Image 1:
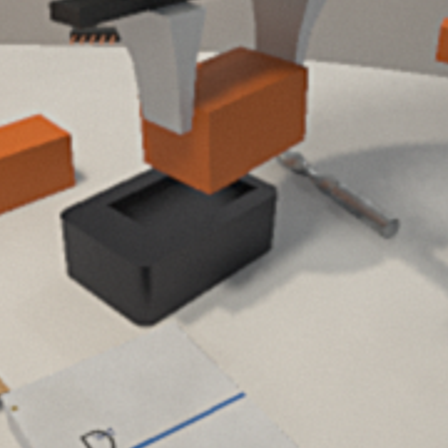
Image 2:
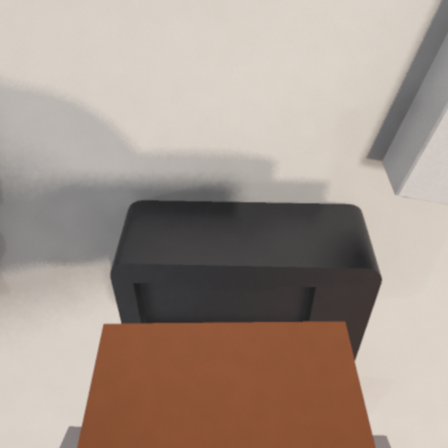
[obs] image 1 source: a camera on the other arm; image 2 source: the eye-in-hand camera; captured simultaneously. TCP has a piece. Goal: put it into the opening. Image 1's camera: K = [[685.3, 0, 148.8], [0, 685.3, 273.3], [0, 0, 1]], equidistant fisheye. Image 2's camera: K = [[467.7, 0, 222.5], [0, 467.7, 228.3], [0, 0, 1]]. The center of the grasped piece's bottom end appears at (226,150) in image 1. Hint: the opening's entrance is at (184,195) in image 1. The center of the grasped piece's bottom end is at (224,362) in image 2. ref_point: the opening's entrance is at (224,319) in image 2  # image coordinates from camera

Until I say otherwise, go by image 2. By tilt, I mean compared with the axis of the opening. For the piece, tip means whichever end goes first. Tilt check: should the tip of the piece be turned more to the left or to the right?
right
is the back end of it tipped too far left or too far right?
right
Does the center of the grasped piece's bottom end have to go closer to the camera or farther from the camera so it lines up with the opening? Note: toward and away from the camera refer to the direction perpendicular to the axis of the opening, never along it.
Farther
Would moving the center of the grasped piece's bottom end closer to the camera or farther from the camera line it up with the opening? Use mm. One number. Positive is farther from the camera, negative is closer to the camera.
22.8
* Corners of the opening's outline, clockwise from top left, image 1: (106,205), (199,159), (258,187), (164,239)
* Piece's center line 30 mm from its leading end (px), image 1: (226,75)
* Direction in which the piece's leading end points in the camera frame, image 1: [0.06, 0.78, 0.62]
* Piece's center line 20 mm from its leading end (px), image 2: (225,445)
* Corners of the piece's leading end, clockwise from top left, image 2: (103,323), (345,321), (323,393), (124,395)
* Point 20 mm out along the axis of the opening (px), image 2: (222,375)
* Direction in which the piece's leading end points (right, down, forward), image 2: [-0.01, -0.68, 0.73]
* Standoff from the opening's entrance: 29.8 mm
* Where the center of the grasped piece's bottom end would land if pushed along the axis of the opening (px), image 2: (227,272)
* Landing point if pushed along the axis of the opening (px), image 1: (223,218)
